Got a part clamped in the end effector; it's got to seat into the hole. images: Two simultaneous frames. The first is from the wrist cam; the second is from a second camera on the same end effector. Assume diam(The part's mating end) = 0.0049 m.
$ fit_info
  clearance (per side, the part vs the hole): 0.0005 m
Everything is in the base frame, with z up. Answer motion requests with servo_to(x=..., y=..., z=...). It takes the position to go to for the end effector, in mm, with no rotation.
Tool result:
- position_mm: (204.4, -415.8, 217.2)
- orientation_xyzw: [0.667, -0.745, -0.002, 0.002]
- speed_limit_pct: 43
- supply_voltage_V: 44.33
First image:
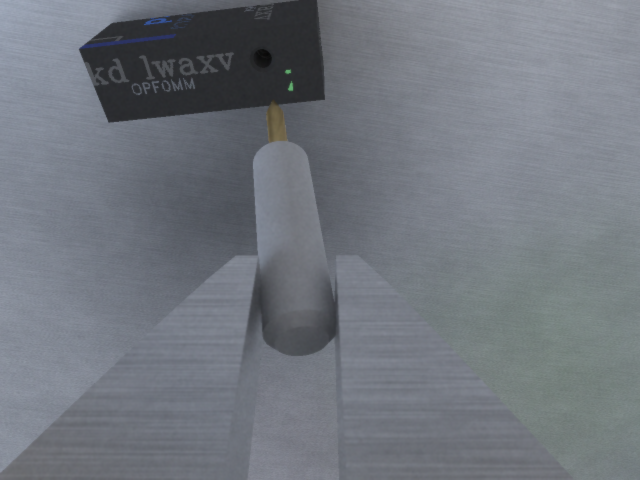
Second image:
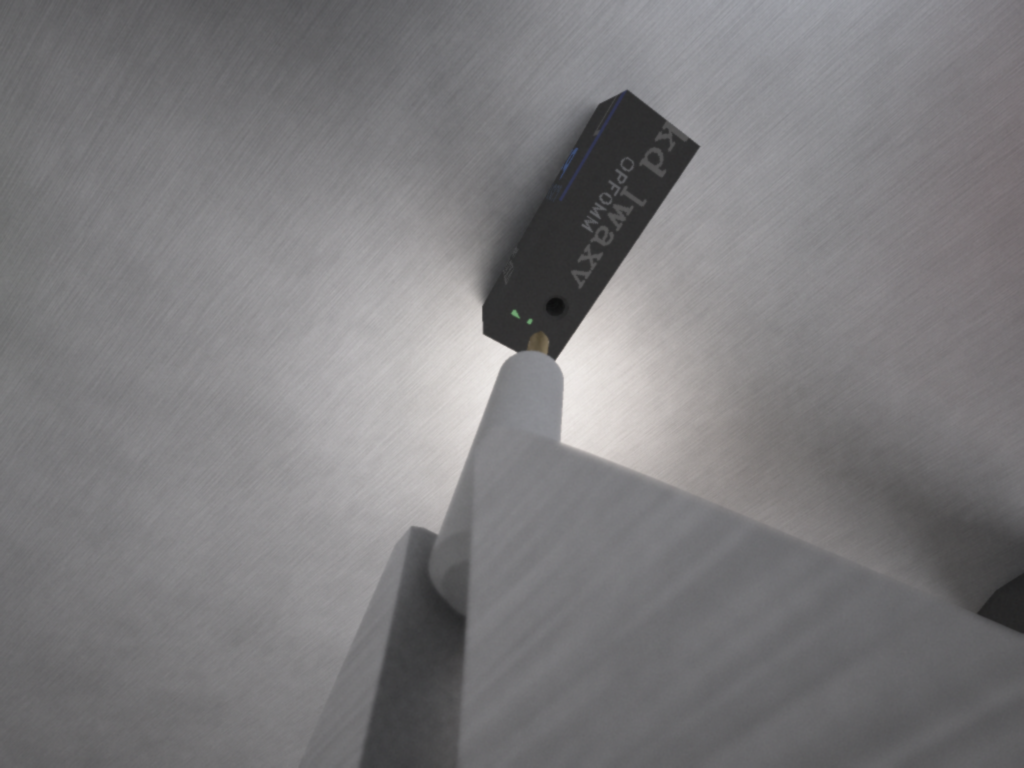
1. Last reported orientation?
[0.667, -0.745, -0.002, 0.002]
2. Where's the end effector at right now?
(204.4, -415.8, 217.2)
